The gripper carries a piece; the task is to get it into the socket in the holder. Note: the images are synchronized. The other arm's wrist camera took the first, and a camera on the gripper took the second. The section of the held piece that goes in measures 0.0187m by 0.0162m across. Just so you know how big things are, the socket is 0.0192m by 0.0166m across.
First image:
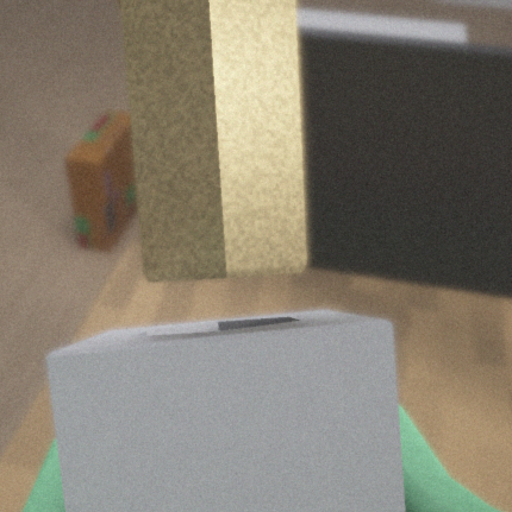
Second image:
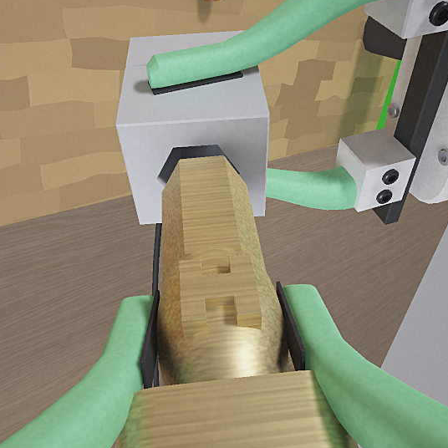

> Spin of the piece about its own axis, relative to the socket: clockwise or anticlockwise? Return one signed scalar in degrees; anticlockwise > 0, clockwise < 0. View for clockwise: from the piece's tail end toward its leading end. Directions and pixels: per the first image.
0
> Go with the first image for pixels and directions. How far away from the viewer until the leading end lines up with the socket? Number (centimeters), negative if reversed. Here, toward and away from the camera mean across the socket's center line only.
0.12
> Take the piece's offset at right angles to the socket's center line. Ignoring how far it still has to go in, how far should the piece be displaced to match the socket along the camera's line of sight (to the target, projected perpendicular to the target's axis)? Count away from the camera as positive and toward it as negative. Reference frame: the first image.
+1.2 mm
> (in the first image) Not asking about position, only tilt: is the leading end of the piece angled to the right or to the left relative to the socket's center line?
left
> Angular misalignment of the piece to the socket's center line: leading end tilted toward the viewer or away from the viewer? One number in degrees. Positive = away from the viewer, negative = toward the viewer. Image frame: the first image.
2
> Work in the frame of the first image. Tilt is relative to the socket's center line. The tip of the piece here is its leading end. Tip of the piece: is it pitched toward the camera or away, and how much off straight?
Away, 2°
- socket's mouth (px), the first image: (218, 325)
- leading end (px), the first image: (225, 277)
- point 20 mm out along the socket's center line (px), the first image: (199, 136)
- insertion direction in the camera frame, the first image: [0.10, 0.99, 0.11]
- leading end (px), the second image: (204, 186)
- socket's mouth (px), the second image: (198, 176)
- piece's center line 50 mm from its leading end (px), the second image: (229, 405)
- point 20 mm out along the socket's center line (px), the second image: (200, 240)
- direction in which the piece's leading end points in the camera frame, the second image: [-0.10, -0.71, 0.69]
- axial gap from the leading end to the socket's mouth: 0.51 cm
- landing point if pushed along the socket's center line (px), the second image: (203, 171)
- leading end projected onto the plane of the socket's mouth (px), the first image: (229, 325)
